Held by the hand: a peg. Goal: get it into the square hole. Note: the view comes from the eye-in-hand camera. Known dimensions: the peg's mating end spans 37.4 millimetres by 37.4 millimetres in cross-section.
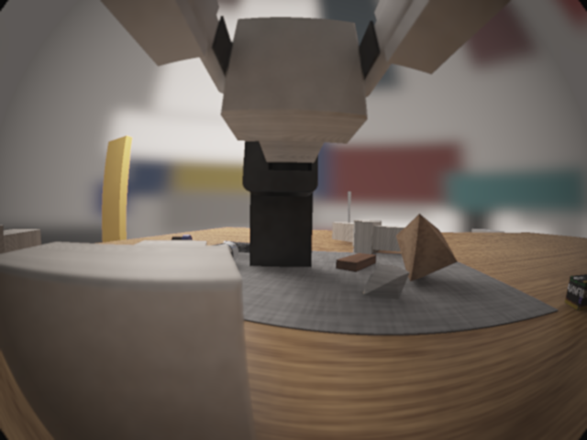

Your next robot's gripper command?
It's lined up and straight, so push it straight in.
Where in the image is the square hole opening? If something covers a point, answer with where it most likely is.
(290, 149)
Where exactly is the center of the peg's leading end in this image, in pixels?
(290, 140)
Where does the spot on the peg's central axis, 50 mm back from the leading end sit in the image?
(292, 113)
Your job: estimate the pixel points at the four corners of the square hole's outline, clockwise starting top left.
(269, 129), (311, 130), (311, 171), (268, 170)
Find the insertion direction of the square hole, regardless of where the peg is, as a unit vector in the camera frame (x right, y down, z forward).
[-0.02, -0.02, 1.00]
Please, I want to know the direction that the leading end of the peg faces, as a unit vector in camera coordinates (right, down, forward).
[-0.03, -0.02, 1.00]
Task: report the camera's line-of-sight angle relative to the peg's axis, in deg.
19 degrees
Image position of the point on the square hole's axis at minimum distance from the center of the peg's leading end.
(290, 140)
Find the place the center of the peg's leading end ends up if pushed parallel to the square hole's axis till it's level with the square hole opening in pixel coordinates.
(290, 149)
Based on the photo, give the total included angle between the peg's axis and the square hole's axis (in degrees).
0 degrees
